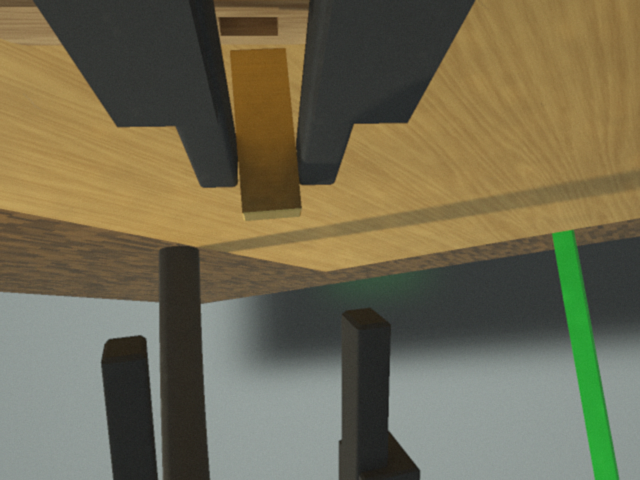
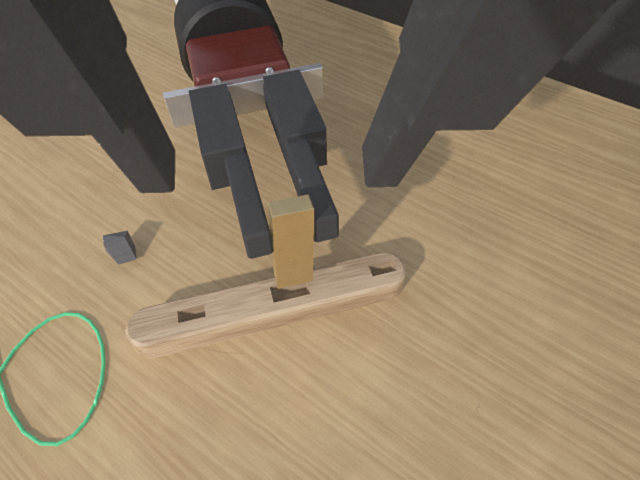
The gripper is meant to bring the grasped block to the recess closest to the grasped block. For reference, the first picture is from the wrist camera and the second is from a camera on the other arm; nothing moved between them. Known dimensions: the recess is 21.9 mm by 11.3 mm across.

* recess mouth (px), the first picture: (249, 26)
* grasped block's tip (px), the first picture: (258, 55)
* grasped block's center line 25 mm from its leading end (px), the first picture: (263, 117)
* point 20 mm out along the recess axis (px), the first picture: (251, 75)
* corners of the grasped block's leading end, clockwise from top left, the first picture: (231, 50), (284, 47), (283, 60), (233, 62)
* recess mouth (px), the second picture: (289, 290)
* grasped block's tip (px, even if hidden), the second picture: (293, 278)
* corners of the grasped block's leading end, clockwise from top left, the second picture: (275, 276), (307, 268), (311, 280), (278, 288)
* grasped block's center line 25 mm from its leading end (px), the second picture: (292, 251)
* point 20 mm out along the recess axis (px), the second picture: (287, 270)
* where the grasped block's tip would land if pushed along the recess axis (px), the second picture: (294, 289)
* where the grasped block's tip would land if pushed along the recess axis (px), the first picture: (256, 27)
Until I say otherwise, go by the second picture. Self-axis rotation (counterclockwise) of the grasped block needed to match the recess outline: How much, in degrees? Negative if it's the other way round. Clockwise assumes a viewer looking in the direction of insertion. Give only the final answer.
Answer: -1
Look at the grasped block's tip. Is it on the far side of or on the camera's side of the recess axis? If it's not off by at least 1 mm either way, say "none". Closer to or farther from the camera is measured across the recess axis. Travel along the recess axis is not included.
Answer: none
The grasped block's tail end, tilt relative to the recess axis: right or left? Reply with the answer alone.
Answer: right
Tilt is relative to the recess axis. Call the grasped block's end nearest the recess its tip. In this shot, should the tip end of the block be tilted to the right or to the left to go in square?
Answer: It should be tilted to the right.
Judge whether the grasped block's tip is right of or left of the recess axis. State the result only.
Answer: right
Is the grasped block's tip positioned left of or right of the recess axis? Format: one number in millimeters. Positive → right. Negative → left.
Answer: 2.9
